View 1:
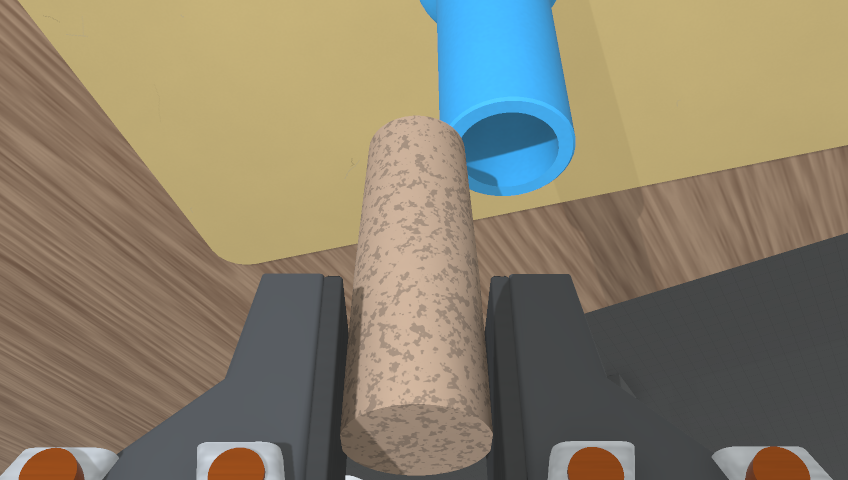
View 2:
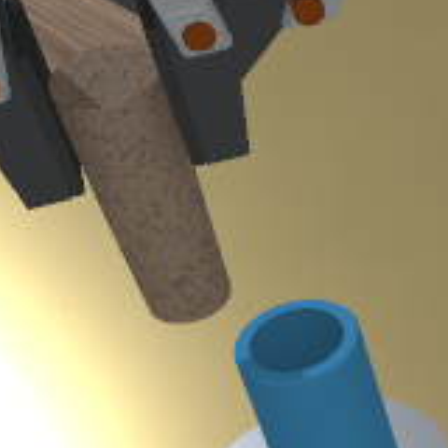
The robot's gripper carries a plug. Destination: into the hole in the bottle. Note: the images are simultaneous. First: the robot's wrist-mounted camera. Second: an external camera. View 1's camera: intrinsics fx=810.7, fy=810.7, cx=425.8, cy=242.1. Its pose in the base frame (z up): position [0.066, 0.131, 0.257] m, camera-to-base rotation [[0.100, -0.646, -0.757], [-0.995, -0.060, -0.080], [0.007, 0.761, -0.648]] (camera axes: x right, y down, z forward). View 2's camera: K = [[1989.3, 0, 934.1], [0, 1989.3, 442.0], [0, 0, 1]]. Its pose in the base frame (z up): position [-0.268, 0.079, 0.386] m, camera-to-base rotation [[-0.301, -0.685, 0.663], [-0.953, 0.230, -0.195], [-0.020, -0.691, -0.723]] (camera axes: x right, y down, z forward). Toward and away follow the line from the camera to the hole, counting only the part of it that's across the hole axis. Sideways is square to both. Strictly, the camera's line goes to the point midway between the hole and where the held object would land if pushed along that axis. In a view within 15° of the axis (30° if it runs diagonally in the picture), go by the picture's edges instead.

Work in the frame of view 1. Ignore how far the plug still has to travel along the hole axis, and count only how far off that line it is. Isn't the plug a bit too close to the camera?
Yes
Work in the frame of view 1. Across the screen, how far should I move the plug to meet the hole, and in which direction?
12.8 mm to the right
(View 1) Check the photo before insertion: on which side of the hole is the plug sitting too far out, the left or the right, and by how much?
The left, 12.8 mm
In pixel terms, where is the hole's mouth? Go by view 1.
(507, 151)
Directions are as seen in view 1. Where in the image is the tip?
(416, 152)
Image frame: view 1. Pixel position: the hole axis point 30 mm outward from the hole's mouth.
(525, 318)
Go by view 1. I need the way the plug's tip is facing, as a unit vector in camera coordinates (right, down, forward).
[-0.01, -0.76, 0.65]
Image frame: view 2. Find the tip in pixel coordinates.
(189, 296)
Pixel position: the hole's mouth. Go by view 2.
(296, 339)
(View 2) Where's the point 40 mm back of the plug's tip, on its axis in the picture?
(109, 89)
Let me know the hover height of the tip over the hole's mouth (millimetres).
8.1 mm
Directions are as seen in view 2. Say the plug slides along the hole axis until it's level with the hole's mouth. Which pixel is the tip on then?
(204, 334)
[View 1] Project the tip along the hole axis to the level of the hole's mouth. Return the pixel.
(416, 112)
